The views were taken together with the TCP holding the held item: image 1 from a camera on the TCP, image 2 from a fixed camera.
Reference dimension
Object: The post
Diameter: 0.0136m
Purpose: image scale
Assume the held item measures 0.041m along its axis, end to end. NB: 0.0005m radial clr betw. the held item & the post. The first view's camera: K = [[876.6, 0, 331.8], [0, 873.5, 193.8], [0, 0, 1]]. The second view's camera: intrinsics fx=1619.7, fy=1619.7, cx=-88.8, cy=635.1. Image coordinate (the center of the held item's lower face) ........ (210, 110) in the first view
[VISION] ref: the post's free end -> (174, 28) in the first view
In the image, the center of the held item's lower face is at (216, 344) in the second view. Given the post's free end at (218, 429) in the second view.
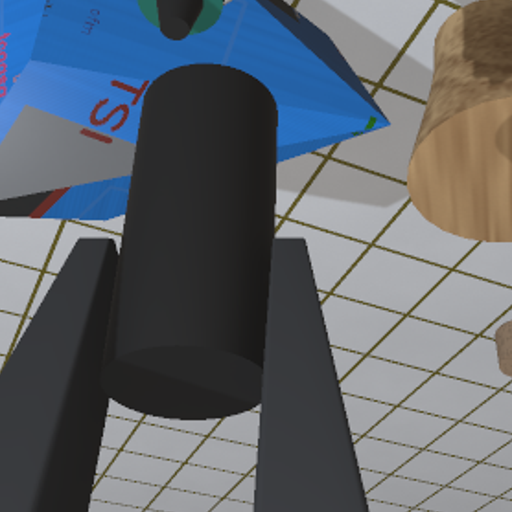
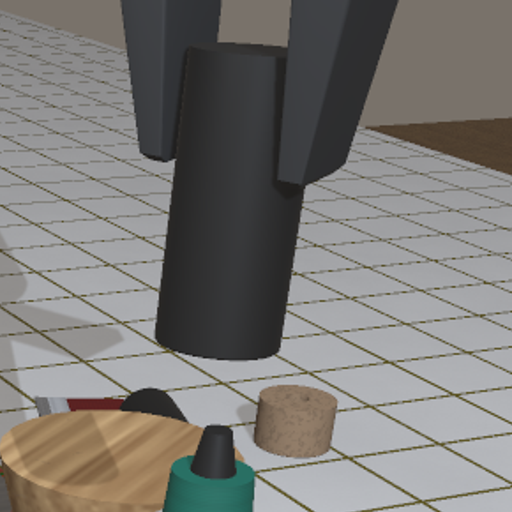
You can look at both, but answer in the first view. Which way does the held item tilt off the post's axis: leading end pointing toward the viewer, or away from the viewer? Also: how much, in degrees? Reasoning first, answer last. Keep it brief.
Leading end at (210, 110)
30 mm back along its center line: (194, 300)
If it were straight, that would be at (186, 292)
The difference has a component of 7.9 px away from the viewer
At about 4.96 px/mm, that's 7.9 / 4.96 = 1.6 mm
Its tail end leans asin(1.6 / 30) = 3° that way, so its leading end points toward the viewer
Answer: 3 degrees toward

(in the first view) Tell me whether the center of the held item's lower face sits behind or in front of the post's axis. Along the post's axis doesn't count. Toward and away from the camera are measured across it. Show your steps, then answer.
The first view: leading end at (210, 110), post at (174, 28)
The second view: leading end at (216, 344), post at (218, 429)
Let g be the gap along the axis, d the offset away from the first view's camera, and s the offset to the right in the first view
s ≈ 6.6 mm
In the first view it looks 9.7 mm out along the axis: 0.63 g + 0.78 d - 0.03 s = 9.7
In the second view it looks 12.3 mm out along the axis: 0.94 g + 0.26 d + 0.24 s = 12.3
Solving: g = 10.2 mm, d = 4.5 mm
Answer: Behind

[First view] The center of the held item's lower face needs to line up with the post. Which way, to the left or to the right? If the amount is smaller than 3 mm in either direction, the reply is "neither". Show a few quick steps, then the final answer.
Leading end at (210, 110), post at (174, 28)
Gap along the axis ≈ 10.2 mm
Pushed straight on, it lands at (217, 61)
Its miss has a component of 47.3 px to the right
Scale that way ≈ 7.21 px/mm
Offset = 47.3 / 7.21 = 6.6 mm
Answer: Left

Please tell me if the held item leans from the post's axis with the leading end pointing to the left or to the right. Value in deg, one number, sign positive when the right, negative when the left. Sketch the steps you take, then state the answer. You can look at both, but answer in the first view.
Leading end at (210, 110)
30 mm back along its center line: (194, 300)
If it were straight, that would be at (186, 292)
The difference has a component of 9.1 px to the right
At about 8.86 px/mm, that's 9.1 / 8.86 = 1.0 mm
Its tail end leans asin(1.0 / 30) = 2° that way, so its leading end points to the left
Answer: -2

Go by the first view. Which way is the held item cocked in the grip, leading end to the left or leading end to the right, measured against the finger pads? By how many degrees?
1 degree left
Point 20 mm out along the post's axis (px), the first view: (155, 130)
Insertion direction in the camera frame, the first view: [0.00, -0.75, 0.66]
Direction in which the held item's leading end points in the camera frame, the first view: [-0.02, -0.79, 0.61]
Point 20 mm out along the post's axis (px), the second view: (236, 294)
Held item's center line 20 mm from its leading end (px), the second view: (235, 204)
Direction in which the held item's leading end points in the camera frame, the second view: [-0.05, 0.90, 0.43]
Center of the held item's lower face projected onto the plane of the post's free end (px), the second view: (208, 410)

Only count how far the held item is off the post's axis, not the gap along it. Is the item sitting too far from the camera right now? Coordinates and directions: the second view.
Yes

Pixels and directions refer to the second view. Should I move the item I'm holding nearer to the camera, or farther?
I should move it nearer.

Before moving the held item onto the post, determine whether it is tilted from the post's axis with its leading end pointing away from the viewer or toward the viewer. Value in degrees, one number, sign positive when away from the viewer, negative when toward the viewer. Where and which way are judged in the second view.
-4

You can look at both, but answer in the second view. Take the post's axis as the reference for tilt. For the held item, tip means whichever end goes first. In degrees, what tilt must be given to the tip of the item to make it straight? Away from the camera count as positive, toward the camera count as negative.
+4°
